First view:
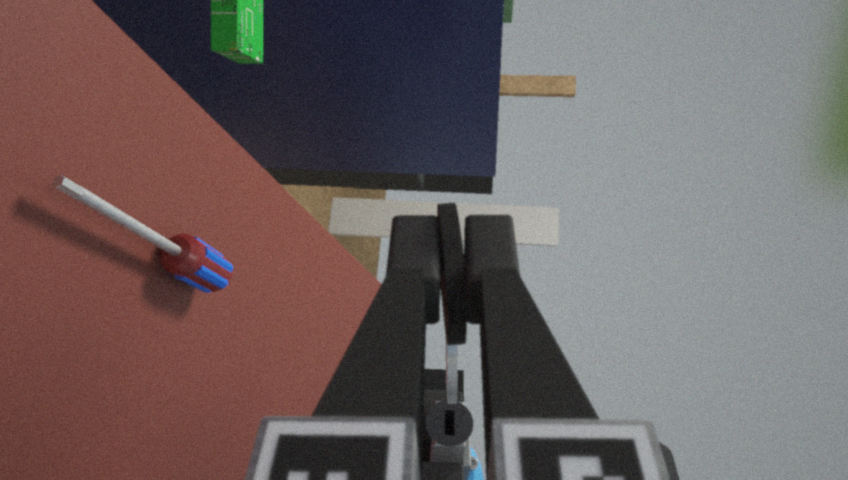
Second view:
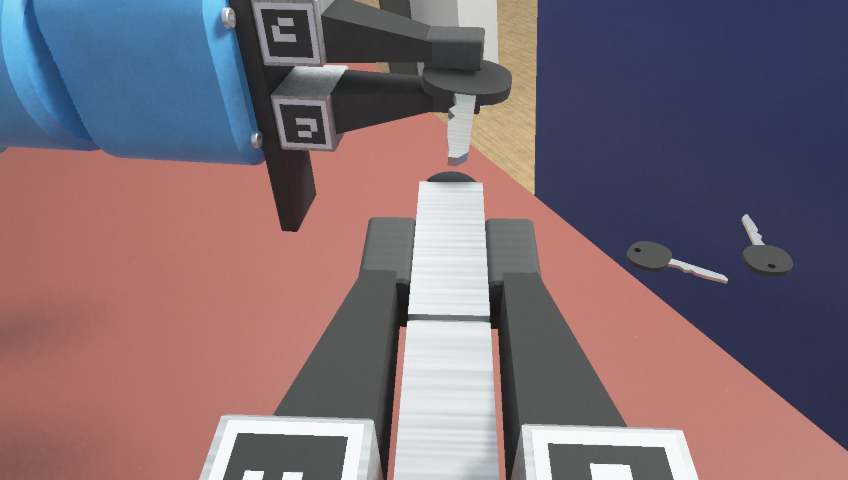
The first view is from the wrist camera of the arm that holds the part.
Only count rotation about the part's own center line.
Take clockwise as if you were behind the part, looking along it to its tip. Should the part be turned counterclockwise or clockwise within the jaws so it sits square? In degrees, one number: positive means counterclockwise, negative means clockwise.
-5

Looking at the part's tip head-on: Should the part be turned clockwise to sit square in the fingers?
no

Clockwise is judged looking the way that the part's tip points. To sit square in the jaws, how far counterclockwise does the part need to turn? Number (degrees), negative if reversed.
-5
